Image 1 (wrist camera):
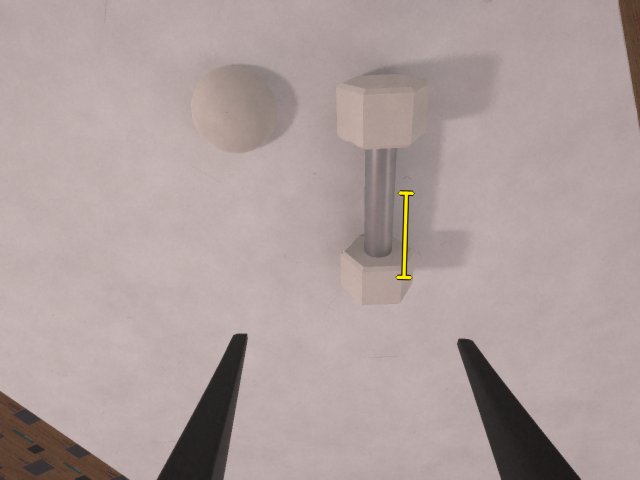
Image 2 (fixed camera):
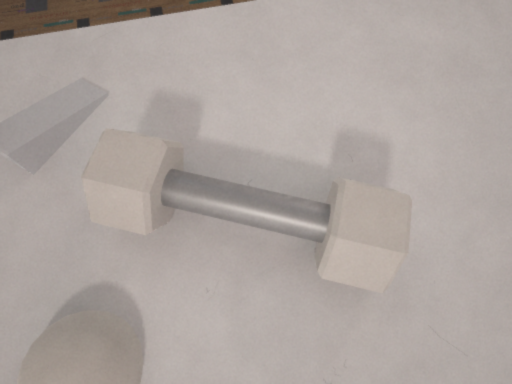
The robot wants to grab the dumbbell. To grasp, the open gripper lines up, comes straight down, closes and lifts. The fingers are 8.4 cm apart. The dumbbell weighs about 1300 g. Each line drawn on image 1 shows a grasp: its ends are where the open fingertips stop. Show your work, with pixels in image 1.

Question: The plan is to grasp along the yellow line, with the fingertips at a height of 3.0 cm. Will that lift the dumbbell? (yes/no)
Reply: Open fingertips: (406, 193) and (403, 277)
Way in: a finger hits the dumbbell at (405, 288).
Answer: no
